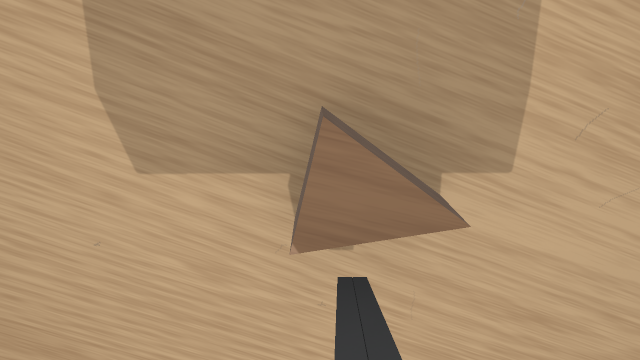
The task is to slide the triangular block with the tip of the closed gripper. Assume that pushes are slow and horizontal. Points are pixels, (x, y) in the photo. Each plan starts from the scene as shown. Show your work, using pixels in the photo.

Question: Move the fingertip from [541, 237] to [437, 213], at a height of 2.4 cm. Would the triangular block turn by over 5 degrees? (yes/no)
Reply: Center of mass: [356, 186]
The line of the push goes through the center of mass.
That leaves almost no lever to turn it.
Answer: no

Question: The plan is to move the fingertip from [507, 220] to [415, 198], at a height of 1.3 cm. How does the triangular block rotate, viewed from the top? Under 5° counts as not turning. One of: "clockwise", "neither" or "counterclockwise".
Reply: Center of mass: [356, 186]
The line of the push goes through the center of mass.
That leaves almost no lever to turn it.
Answer: neither
